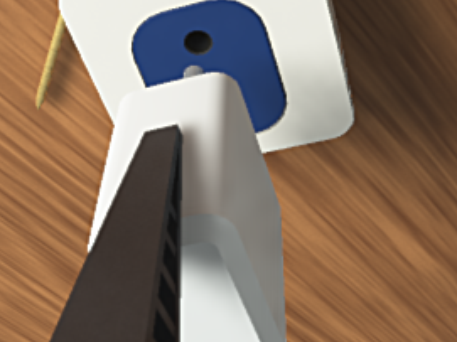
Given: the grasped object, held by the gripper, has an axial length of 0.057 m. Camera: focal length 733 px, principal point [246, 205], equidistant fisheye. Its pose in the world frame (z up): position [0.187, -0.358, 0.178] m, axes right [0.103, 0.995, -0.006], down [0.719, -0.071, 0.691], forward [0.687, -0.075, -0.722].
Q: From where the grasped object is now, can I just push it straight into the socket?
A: Yes. It's lined up and straight, so slide it straight in.
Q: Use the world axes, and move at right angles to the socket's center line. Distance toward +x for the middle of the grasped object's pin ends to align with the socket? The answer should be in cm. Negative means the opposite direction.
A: 0.00
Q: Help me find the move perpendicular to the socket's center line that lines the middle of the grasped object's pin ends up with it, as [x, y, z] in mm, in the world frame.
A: [0.0, 0.0, 0.0]
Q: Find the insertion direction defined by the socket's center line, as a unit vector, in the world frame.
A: [0.00, 0.00, -1.00]
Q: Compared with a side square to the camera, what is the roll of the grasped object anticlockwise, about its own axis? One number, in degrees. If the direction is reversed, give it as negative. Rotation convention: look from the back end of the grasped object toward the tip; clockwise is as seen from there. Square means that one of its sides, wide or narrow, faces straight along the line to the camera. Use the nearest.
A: 21
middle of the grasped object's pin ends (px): [208, 108]
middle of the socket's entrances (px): [210, 76]
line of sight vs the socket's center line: 34°
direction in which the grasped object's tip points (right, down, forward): [0.00, -0.69, 0.72]
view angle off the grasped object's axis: 36°
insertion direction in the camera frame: [0.01, -0.69, 0.72]
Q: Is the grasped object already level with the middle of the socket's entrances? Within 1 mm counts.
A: no
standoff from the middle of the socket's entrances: 1.23 cm
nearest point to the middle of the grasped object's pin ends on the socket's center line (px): [208, 108]
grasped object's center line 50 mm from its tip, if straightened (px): [195, 288]
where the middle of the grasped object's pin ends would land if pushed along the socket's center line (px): [210, 76]
